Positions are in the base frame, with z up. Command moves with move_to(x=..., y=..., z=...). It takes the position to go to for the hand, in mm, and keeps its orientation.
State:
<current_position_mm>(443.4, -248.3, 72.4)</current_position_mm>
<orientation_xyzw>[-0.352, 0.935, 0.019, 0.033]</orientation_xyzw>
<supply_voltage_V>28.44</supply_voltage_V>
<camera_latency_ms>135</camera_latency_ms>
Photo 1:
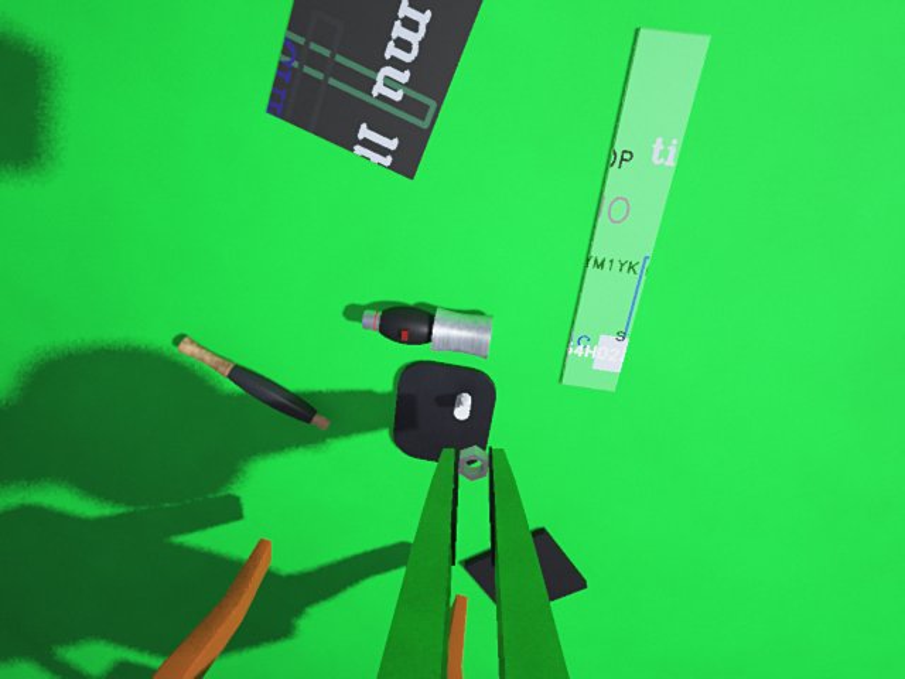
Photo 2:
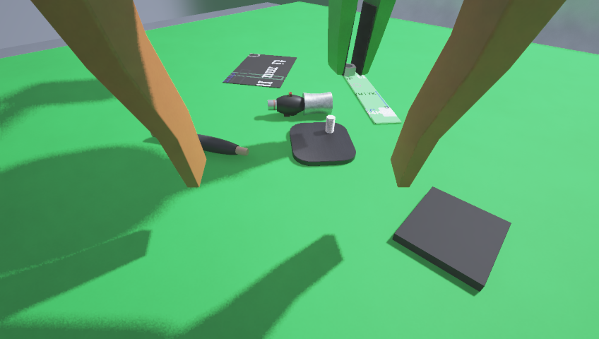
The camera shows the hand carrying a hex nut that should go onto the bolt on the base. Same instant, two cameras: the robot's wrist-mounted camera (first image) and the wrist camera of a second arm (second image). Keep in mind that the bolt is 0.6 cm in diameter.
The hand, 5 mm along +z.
move_to(x=443.4, y=-248.3, z=77.4)
